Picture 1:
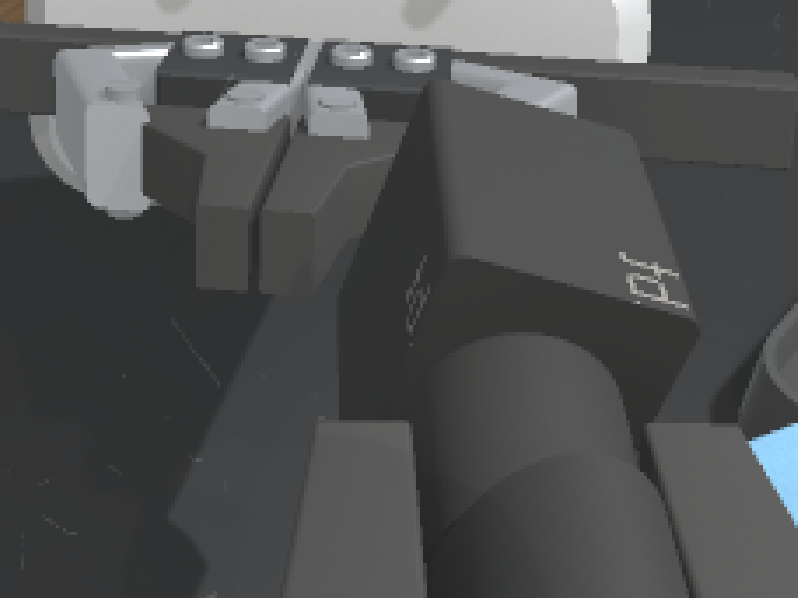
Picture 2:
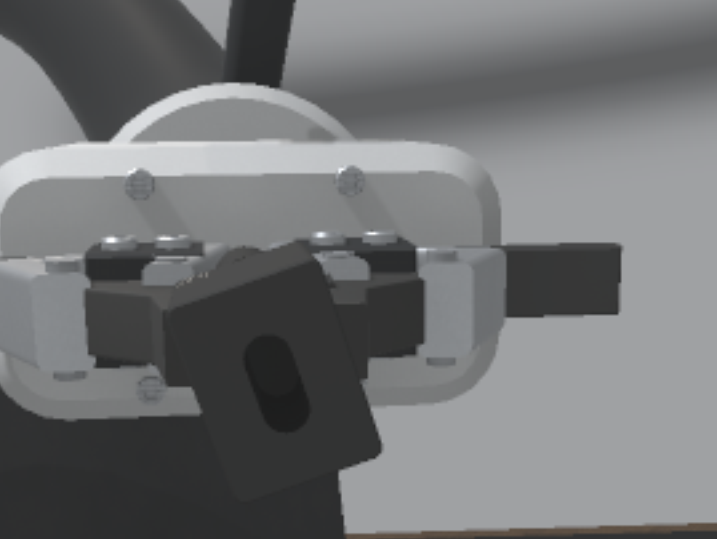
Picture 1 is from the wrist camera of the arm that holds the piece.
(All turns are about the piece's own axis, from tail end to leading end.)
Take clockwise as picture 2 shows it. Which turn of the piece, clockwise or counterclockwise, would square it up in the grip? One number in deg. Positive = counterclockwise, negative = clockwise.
-18
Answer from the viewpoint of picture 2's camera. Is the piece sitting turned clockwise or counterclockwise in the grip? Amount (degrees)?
Counterclockwise, 18 degrees
